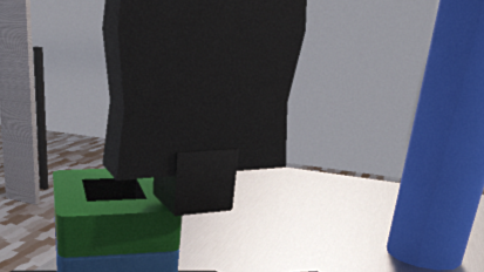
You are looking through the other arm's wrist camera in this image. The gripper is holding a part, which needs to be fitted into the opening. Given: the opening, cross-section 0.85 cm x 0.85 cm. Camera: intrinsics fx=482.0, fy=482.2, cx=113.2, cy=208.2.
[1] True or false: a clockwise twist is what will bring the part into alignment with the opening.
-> True
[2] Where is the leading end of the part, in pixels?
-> [190, 203]
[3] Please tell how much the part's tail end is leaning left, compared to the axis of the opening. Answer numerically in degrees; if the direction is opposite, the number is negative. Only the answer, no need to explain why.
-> +0.8
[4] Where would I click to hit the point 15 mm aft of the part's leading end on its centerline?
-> [199, 87]
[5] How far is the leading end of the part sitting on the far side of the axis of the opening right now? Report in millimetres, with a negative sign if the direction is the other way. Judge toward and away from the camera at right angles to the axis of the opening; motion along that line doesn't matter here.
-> -5.9
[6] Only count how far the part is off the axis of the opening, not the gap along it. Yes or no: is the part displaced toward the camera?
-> Yes
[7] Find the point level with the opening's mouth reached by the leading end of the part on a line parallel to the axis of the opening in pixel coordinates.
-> [190, 209]
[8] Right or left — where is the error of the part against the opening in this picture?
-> Right
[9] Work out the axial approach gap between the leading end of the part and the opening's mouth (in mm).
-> 0.9
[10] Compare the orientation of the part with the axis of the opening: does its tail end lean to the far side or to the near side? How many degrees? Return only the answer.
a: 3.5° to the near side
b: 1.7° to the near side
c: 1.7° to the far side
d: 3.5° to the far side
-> d
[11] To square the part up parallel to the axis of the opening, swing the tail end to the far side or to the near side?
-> near side
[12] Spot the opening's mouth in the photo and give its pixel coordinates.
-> [112, 188]
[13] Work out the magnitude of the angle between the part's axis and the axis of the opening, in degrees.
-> 3.6
